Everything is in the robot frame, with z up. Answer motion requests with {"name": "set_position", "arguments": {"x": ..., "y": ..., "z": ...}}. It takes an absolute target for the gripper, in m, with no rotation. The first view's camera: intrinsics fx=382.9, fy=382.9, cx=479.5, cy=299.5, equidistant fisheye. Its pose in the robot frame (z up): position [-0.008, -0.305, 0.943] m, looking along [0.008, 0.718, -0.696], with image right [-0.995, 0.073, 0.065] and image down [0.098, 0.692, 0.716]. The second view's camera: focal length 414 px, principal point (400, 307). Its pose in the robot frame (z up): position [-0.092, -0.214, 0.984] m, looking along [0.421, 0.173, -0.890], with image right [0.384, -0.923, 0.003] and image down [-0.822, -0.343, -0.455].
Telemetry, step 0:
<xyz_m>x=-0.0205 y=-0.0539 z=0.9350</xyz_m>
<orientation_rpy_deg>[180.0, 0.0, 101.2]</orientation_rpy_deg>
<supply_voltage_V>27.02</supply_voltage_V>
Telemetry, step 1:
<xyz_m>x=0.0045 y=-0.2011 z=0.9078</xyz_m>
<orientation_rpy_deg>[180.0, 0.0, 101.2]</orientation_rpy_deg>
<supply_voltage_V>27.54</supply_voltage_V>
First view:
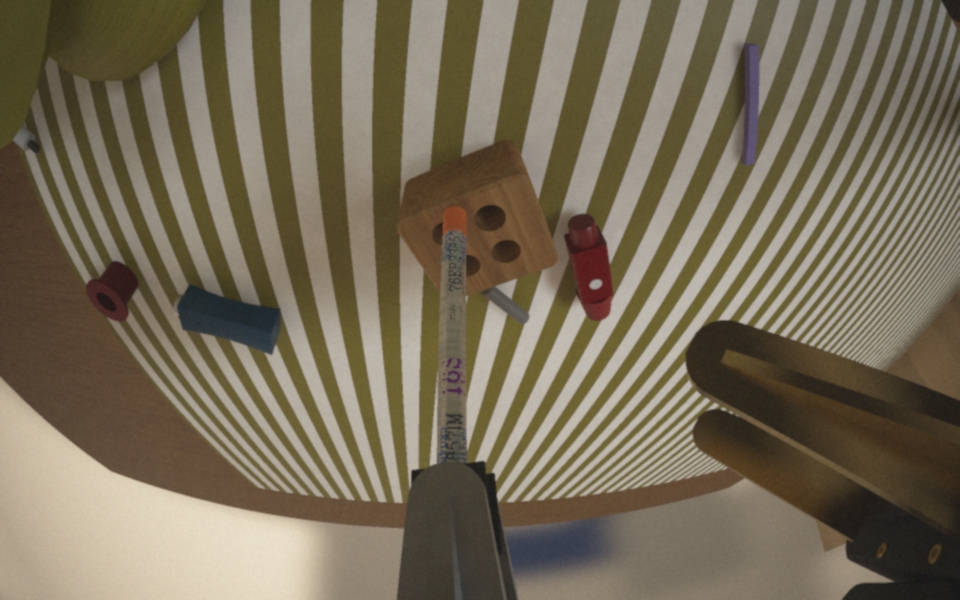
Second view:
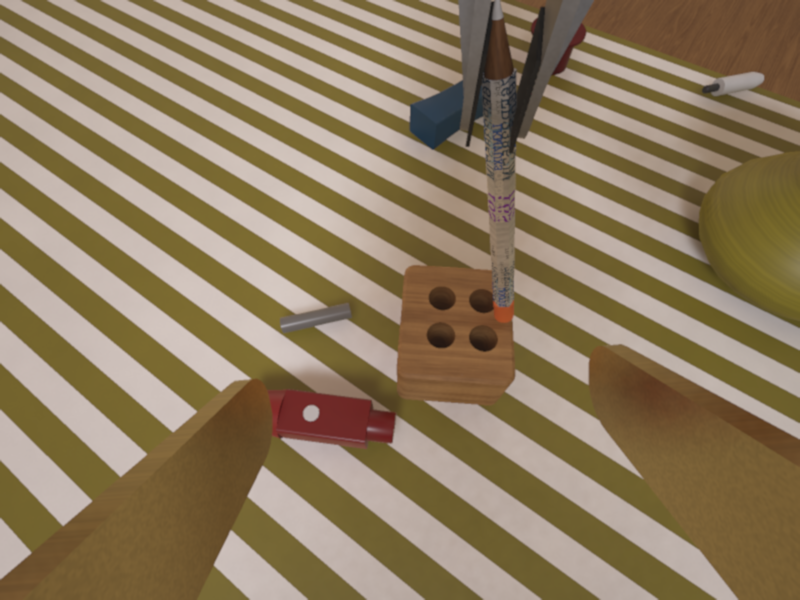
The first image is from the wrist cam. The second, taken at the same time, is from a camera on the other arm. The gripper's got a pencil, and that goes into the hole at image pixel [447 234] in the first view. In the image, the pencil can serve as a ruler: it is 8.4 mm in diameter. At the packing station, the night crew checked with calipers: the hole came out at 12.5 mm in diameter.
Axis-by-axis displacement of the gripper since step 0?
x=0.0250 y=-0.1472 z=-0.0272

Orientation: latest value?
[180.0, 0.0, 101.2]

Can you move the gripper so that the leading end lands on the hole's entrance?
{"name": "set_position", "arguments": {"x": 0.0087, "y": -0.1902, "z": 0.9068}}

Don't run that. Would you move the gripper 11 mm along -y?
{"name": "set_position", "arguments": {"x": 0.0045, "y": -0.2121, "z": 0.9078}}
